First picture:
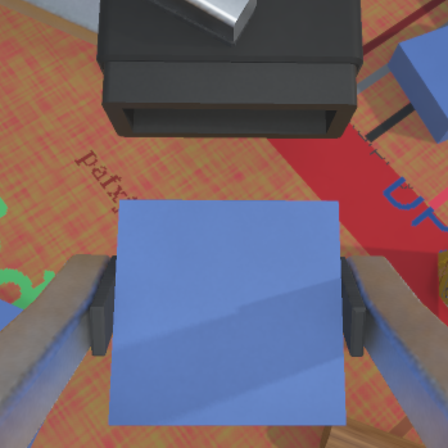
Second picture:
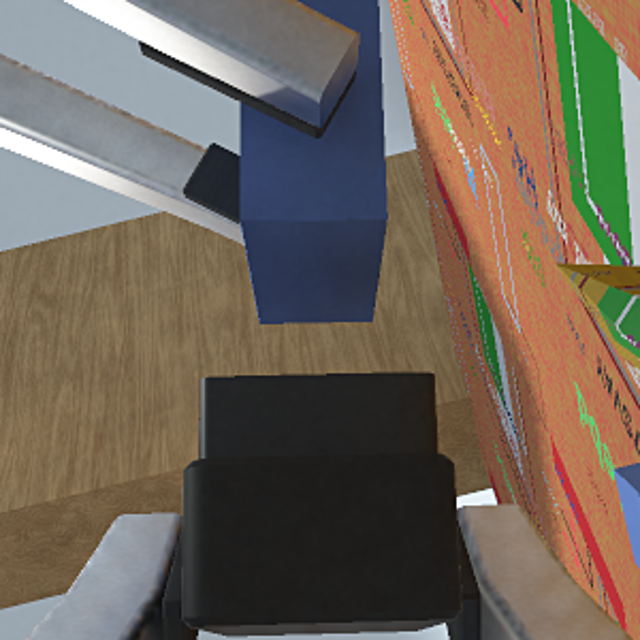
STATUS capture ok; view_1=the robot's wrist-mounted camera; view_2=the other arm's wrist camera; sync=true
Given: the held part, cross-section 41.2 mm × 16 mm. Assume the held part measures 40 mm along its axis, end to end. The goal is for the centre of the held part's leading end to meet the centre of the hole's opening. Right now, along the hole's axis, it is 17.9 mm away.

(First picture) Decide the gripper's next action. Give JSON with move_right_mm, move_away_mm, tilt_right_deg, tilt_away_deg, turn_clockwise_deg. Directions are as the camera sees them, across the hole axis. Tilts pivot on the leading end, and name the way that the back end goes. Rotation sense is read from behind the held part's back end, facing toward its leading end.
{"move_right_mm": 0.0, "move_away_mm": 0.0, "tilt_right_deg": 0, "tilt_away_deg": 0, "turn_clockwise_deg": 0}
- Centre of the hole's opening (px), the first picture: (229, 122)
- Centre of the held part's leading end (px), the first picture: (229, 207)
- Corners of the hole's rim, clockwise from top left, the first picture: (121, 108), (337, 110), (326, 134), (132, 132)
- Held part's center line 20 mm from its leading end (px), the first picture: (228, 311)
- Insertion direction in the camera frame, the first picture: [0.00, -0.96, 0.27]
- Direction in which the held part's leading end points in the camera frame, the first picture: [0.00, -0.96, 0.27]
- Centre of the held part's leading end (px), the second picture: (315, 278)
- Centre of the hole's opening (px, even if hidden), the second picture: (318, 420)
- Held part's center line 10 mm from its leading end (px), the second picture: (313, 203)
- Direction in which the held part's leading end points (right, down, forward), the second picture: [0.03, 0.95, -0.30]
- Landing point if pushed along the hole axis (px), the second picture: (318, 420)
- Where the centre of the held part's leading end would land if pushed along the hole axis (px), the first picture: (229, 122)
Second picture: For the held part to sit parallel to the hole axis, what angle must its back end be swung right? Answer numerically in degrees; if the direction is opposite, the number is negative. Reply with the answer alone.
0
